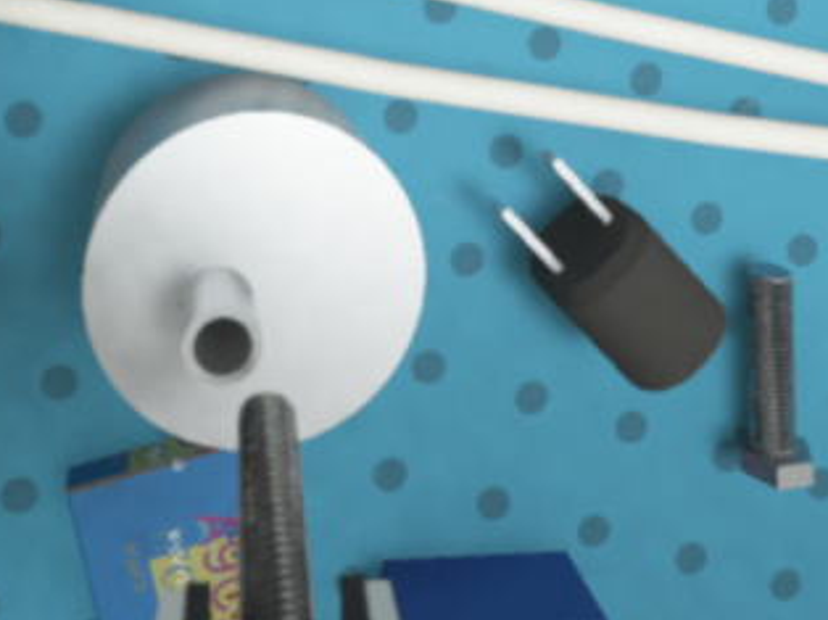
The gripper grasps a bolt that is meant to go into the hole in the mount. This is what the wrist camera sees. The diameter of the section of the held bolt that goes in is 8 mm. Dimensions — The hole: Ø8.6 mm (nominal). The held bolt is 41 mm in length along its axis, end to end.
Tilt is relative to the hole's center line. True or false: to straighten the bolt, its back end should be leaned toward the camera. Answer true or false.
true

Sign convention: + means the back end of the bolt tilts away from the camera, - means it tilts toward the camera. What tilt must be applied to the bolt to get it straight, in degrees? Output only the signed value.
-7

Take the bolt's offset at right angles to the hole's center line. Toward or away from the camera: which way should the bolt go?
Toward the camera

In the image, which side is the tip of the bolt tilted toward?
Right

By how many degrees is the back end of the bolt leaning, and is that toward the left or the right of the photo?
6°, toward the left.

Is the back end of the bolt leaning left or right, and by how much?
Left, 6°

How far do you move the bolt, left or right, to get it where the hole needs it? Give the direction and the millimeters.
4.4 mm left
